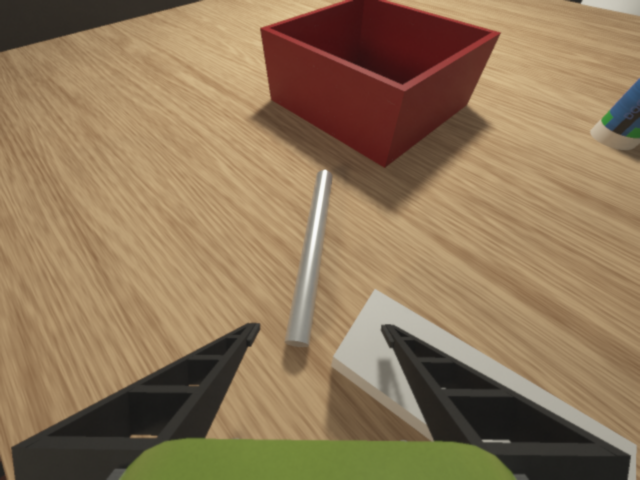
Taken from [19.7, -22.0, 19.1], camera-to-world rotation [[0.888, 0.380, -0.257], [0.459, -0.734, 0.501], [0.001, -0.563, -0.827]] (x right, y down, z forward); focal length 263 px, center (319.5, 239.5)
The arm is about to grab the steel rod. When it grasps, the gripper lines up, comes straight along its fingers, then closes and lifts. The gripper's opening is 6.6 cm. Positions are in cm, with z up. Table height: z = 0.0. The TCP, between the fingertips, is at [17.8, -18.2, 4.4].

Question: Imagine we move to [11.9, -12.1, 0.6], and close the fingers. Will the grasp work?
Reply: Yes.

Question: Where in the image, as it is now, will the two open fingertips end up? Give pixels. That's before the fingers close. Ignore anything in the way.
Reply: [252, 242] and [330, 243]

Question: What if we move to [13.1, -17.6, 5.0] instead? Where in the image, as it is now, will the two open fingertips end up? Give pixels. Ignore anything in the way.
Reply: [198, 276] and [310, 278]

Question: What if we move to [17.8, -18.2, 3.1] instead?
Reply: [264, 333] and [376, 334]

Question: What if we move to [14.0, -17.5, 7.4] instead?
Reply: [196, 262] and [326, 264]

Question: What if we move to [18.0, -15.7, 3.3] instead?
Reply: [289, 298] and [394, 299]

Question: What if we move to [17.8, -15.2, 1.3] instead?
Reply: [293, 300] and [386, 301]
